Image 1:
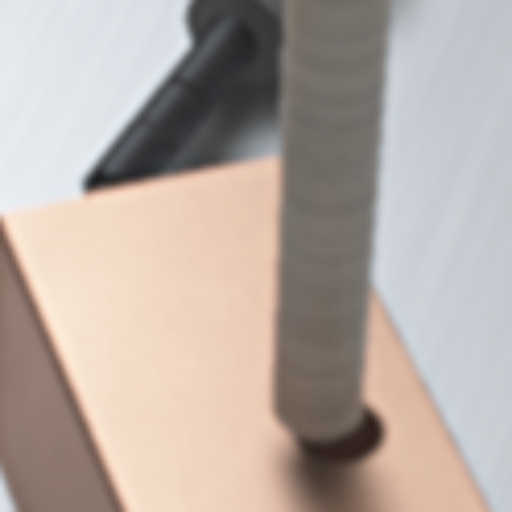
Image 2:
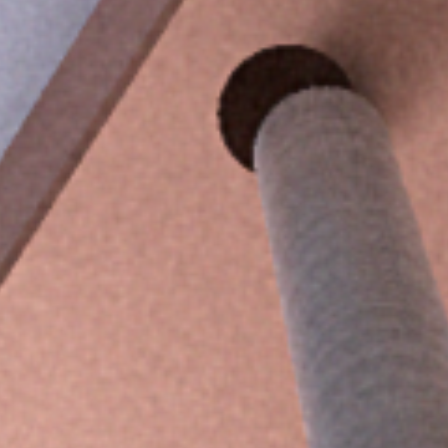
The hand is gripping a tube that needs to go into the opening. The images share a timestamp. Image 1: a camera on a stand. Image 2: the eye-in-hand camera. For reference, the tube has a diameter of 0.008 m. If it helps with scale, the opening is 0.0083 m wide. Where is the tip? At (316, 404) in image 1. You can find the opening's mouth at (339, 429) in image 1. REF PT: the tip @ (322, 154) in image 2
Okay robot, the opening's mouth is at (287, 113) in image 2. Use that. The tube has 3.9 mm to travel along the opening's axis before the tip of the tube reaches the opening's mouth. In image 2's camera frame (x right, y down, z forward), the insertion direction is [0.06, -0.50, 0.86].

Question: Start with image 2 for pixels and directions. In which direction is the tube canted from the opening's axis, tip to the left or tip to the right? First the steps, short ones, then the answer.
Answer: Tip at (322, 154)
30 mm back along its center line: (370, 341)
If it were straight, that would be at (335, 340)
The difference has a component of 34.7 px to the right
At about 20.17 px/mm, that's 34.7 / 20.17 = 1.7 mm
Its rear end leans asin(1.7 / 30) = 3° that way, so its tip points to the left
Final answer: Left

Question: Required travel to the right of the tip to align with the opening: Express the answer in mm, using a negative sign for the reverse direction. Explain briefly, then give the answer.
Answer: Tip at (322, 154), opening at (287, 113)
Gap along the axis ≈ 3.9 mm
Pushed straight in, it lands at (321, 134)
Its miss has a component of 32.7 px to the right
Scale that way ≈ 16.99 px/mm
Offset = 32.7 / 16.99 = 1.9 mm
Final answer: -1.9

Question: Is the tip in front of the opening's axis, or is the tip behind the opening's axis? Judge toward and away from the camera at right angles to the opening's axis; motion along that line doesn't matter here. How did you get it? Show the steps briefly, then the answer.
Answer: Image 2: tip at (322, 154), opening at (287, 113)
Image 1: tip at (316, 404), opening at (339, 429)
Let g be the gap along the axis, d the offset away from image 2's camera, and s the offset to the right in image 2
s ≈ 1.9 mm
In image 2 it looks 2.4 mm out along the axis: 0.29 g + 0.96 d - 0.02 s = 2.4
In image 1 it looks 1.9 mm out along the axis: 0.69 g + 0.34 d - 0.64 s = 1.9
Solving: g = 3.8 mm, d = 1.4 mm
Final answer: Behind

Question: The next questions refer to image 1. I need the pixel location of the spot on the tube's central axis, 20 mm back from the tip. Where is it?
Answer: (326, 241)

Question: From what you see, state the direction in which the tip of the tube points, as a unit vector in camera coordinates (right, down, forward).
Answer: [0.05, 0.61, 0.79]

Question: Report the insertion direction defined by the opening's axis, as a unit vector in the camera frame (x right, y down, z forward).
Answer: [0.01, 0.64, 0.77]

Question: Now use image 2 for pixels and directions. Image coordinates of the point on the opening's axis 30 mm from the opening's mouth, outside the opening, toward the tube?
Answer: (294, 289)

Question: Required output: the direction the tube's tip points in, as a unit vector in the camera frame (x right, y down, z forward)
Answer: [0.00, -0.51, 0.86]

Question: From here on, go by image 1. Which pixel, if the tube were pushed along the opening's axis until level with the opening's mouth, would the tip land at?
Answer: (313, 435)

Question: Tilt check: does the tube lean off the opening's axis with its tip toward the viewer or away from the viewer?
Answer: Away

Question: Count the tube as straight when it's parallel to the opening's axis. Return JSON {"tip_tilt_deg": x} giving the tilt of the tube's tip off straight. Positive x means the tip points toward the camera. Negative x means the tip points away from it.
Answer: {"tip_tilt_deg": -3}

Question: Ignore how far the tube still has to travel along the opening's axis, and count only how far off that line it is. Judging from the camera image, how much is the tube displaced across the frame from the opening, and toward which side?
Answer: 2.2 mm toward the left

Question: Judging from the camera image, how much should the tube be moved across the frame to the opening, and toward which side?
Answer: 2.2 mm toward the right
